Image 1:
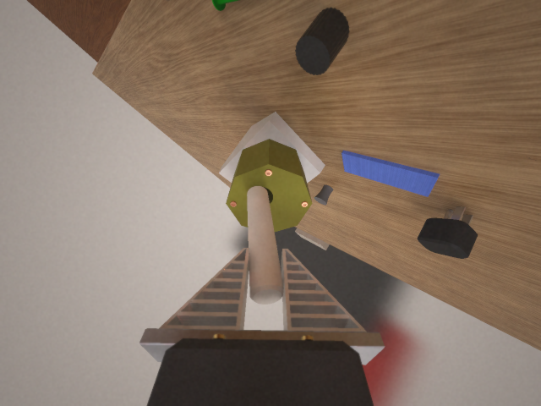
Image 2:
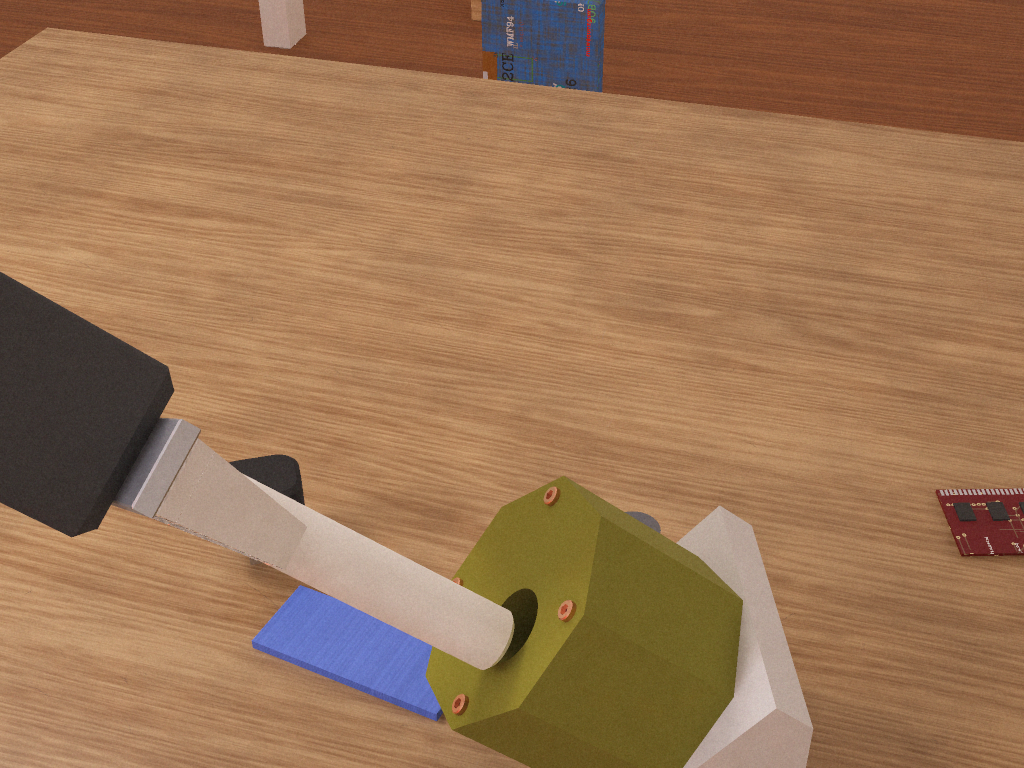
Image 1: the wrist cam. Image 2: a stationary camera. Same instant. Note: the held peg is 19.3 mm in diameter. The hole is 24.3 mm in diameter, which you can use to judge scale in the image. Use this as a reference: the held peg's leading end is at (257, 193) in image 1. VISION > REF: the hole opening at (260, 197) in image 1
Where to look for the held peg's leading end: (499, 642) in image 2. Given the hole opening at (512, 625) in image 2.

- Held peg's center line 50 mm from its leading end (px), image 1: (261, 232)
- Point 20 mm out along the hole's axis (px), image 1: (259, 210)
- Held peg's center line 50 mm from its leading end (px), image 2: (355, 570)
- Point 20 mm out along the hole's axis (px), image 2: (460, 597)
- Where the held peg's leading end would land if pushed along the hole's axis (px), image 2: (507, 646)
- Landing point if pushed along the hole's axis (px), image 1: (257, 191)
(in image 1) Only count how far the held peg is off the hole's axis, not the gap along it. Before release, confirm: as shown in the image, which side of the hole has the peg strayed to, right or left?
Left
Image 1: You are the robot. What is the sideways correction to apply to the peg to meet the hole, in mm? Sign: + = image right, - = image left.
+3.4 mm
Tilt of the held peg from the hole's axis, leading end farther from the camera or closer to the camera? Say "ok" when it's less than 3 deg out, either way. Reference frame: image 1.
ok
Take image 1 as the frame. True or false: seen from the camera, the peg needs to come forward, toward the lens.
False
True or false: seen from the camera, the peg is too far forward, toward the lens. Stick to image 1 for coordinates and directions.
True
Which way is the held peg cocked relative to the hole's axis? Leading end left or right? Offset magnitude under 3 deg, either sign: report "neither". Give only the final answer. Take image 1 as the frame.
Left
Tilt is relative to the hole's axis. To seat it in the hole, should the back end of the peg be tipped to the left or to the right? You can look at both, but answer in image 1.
left
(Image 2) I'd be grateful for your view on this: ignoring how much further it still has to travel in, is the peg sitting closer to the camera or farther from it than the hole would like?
closer
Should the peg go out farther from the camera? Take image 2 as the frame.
Yes
